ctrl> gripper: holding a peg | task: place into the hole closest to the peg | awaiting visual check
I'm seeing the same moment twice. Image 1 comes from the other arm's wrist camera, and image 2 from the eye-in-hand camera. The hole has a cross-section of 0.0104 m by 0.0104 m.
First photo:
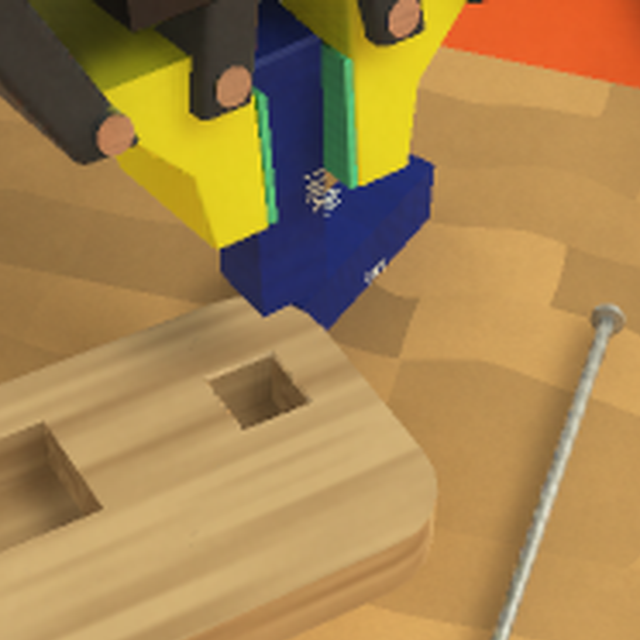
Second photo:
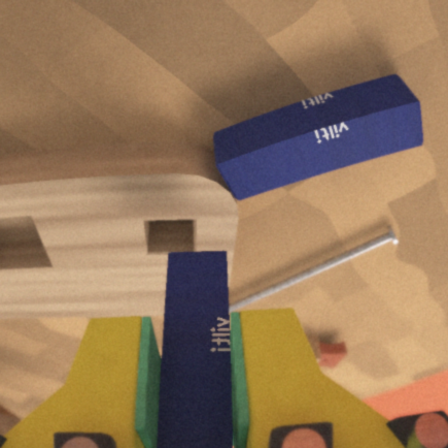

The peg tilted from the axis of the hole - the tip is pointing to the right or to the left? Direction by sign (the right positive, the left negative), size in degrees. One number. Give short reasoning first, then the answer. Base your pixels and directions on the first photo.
Tip at (274, 284)
30 mm back along its center line: (263, 90)
If it were straight, that would be at (275, 90)
The difference has a component of 12.4 px to the left
At about 8.35 px/mm, that's 12.4 / 8.35 = 1.5 mm
Its back end leans asin(1.5 / 30) = 3° that way, so its tip points to the right
Answer: +3
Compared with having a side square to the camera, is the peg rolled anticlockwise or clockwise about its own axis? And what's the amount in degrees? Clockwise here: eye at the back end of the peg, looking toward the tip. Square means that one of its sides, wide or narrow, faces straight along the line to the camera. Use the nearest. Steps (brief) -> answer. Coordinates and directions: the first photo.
Across its tip, its midline runs from (246, 297) to (301, 270)
Square to the camera, that would run from (240, 285) to (307, 282)
So it's rolled about 32° anticlockwise
Answer: anticlockwise, 32°
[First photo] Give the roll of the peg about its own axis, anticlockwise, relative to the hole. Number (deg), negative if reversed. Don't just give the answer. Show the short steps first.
Across its tip, its midline runs from (246, 297) to (301, 270)
Matched to the hole, that would run from (245, 296) to (303, 271)
So it's rolled about 4° anticlockwise
Answer: +4
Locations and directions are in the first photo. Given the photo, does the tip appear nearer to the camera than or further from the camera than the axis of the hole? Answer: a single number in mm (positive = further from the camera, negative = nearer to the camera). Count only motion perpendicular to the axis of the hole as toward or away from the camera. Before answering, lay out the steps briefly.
The first photo: tip at (274, 284), hole at (257, 389)
The second photo: tip at (199, 267), hole at (169, 238)
Let g be the gap along the axis, d the offset away from the first photo's camera, and s the offset to the right in the first photo
s ≈ 2.2 mm
In the first photo it looks 13.9 mm out along the axis: 0.7 g + 0.71 d = 13.9
In the second photo it looks 5.3 mm out along the axis: 0.75 g - 0.58 d + 0.3 s = 5.3
Solving: g = 12.1 mm, d = 7.6 mm
Answer: +7.6
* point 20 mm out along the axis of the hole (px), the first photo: (257, 277)
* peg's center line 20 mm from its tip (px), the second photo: (197, 367)
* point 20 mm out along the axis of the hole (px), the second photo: (169, 320)
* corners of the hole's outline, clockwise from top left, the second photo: (143, 221), (194, 220), (194, 253), (147, 254)
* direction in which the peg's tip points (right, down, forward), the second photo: [0.01, -0.84, 0.54]
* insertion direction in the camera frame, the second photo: [-0.03, -0.86, 0.51]
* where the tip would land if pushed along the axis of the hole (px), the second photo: (197, 219)
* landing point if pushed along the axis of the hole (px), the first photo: (273, 350)
